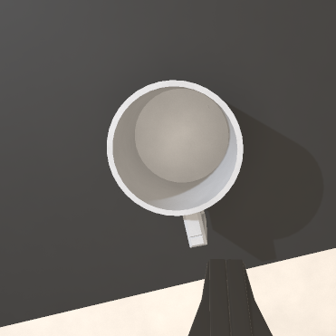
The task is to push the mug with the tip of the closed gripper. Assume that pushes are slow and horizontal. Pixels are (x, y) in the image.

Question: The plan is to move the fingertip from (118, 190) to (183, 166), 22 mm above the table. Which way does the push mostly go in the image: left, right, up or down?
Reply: right

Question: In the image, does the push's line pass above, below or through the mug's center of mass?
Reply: Below it

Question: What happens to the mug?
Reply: It slides, and turns counterclockwise by about 15° (seen from above).
